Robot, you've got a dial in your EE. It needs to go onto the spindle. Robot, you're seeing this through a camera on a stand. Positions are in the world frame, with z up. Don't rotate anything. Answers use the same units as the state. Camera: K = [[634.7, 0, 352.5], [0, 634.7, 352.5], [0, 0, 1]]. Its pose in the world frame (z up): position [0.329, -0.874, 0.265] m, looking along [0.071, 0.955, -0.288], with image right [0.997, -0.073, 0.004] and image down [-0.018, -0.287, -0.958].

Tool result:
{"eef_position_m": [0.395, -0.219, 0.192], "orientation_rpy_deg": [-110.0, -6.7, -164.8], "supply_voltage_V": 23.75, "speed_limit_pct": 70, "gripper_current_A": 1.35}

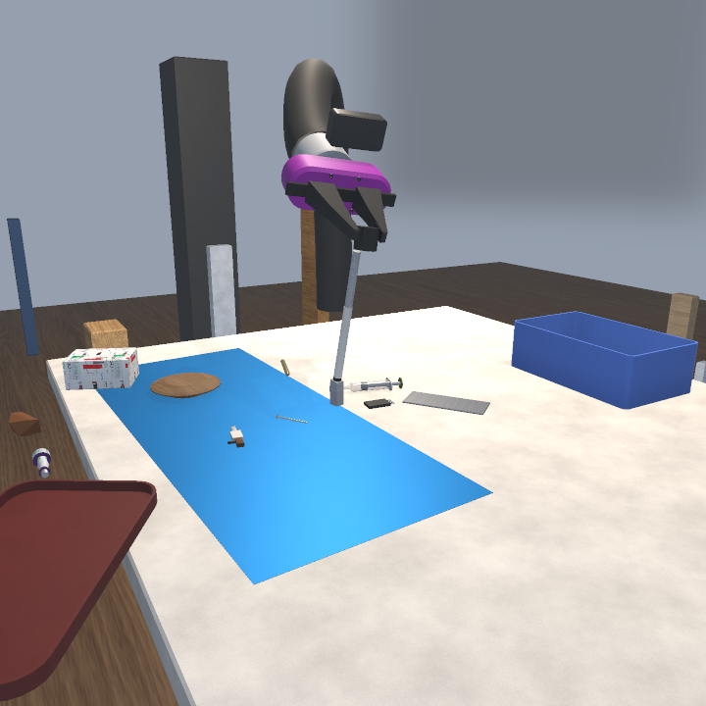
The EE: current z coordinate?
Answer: 0.192
